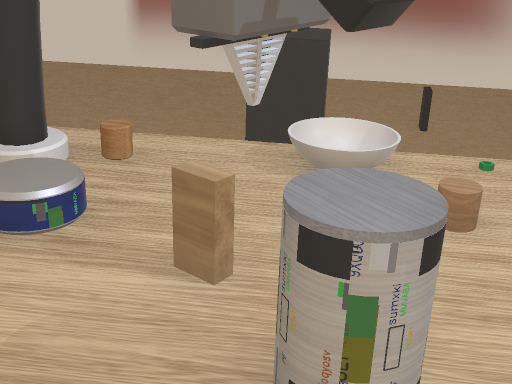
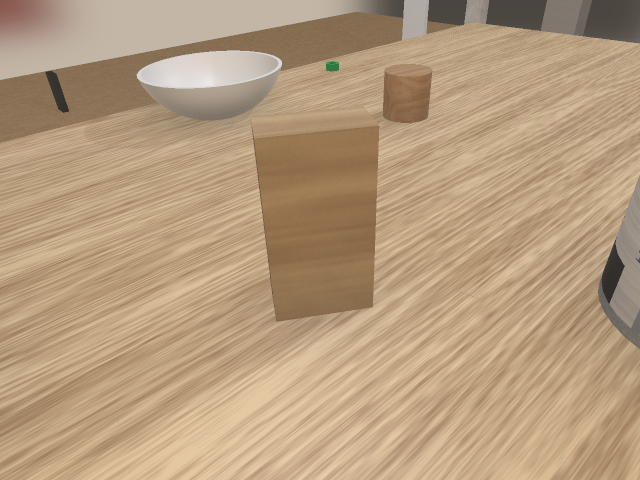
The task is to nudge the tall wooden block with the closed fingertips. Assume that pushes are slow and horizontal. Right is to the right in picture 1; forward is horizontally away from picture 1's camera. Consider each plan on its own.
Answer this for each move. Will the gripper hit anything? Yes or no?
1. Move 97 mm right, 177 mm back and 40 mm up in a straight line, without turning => No
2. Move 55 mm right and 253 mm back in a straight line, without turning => Yes
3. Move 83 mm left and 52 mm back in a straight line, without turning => No
